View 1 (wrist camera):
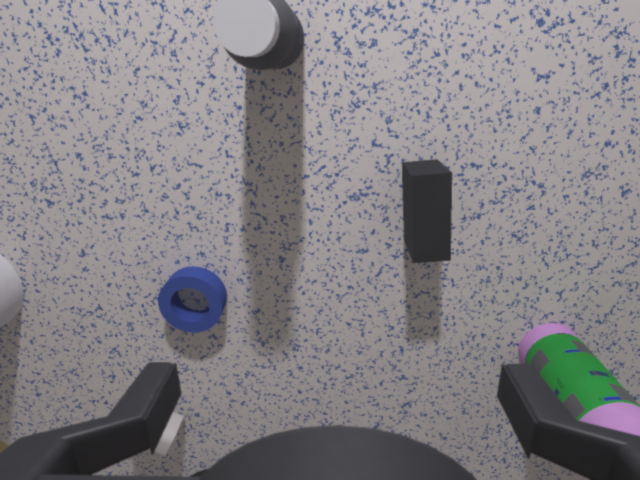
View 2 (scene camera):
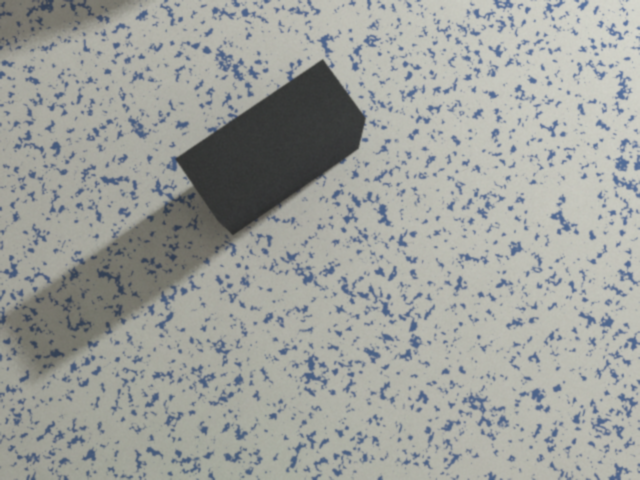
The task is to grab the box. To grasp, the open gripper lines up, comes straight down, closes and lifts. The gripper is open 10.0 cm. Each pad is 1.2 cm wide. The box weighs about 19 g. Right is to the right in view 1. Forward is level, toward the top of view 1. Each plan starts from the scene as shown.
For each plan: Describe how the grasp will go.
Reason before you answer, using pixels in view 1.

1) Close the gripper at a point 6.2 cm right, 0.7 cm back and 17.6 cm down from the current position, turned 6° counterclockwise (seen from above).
Open fingertips: (353, 226) and (500, 212)
Their height above the table: 4.1 cm
Way in: clear.
The fingers overlap it by 0.4 cm from their tips.
Width at the pads: 2.6 cm
Once gripped, the pads press on it head-on.
Weight: about 19 g
Center of mass: (425, 209), 0.1 cm horizontally from the middle of where it's gripped
The pads can hold that.
Answer: It's held firmly, and lifts cleanly.

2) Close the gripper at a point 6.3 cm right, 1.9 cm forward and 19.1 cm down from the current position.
Open fingertips: (354, 178) and (499, 176)
Their height above the table: 2.5 cm
Way in: clear.
The fingers overlap it by 2.0 cm from their tips.
Width at the pads: 2.6 cm
Once gripped, the pads press on it head-on.
Weight: about 19 g
Center of mass: (425, 209), 2.5 cm horizontally from the middle of where it's gripped
The pads can hold that.
Answer: It's held firmly, and lifts cleanly.

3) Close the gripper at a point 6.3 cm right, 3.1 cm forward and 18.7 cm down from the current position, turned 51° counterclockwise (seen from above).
Open fingertips: (380, 215) and (482, 100)
Their height above the table: 2.9 cm
Way in: clear.
The fingers overlap it by 1.6 cm from their tips.
They meet a corner or a slope.
That's too steep for friction to hold.
Answer: It slips out as the fingers close.
